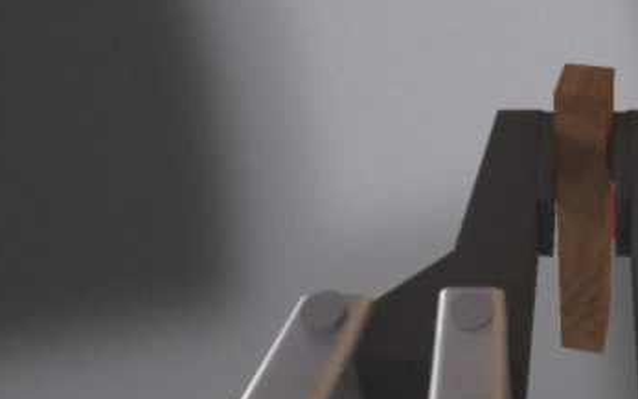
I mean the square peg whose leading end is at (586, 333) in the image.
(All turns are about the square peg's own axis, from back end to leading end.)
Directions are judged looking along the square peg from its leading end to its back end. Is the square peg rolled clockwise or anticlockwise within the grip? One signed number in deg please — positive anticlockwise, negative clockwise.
+10
